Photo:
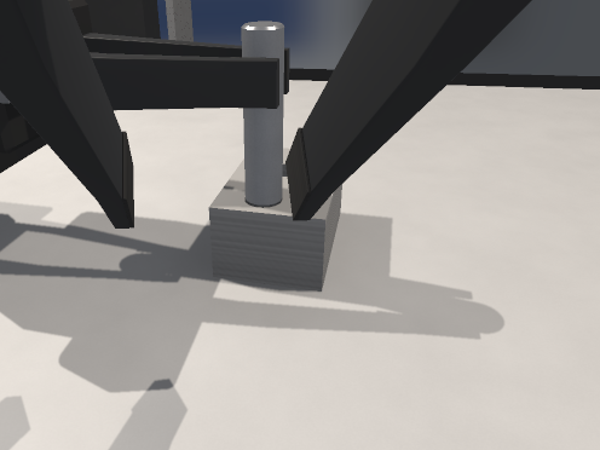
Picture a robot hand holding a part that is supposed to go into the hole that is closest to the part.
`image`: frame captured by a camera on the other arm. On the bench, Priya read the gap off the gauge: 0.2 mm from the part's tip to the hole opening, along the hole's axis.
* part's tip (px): [263, 198]
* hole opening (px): [263, 199]
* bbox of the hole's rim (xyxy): [244, 191, 282, 207]
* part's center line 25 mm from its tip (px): [263, 150]
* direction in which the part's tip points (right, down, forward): [0.02, 0.88, 0.47]
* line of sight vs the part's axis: 64°
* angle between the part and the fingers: 90°
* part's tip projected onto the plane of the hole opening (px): [263, 199]
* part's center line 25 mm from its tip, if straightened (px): [263, 150]
